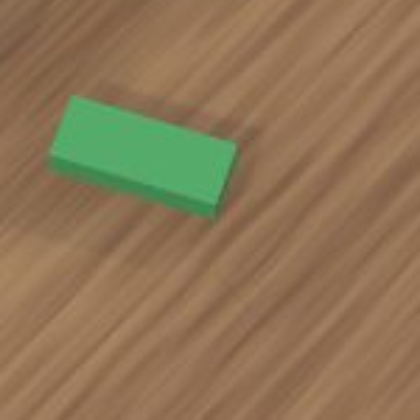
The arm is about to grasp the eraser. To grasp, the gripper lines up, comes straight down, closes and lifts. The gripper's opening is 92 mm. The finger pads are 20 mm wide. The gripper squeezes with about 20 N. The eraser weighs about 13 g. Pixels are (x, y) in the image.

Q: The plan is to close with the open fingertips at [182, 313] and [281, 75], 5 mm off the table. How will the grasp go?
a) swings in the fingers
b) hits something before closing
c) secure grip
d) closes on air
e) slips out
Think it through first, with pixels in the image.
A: Way in: clear.
The fingers overlap it by 7 mm from their tips.
Width at the pads: 22 mm
Once gripped, the pads press on it head-on.
Weight: about 13 g
Center of mass: [144, 157], 27 mm horizontally from the middle of where it's gripped
The pads can hold that.
Answer: c
